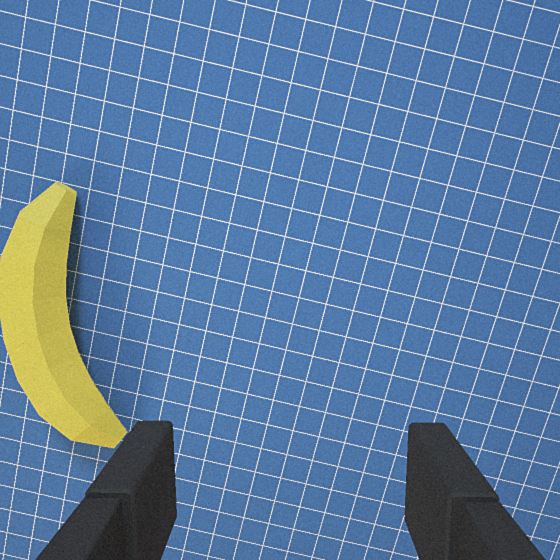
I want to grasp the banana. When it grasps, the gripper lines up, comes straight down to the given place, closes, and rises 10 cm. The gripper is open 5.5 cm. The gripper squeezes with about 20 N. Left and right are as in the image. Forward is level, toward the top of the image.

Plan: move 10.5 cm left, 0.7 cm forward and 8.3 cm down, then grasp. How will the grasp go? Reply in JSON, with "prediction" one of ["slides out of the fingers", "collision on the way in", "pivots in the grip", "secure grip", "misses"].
{"prediction": "secure grip"}
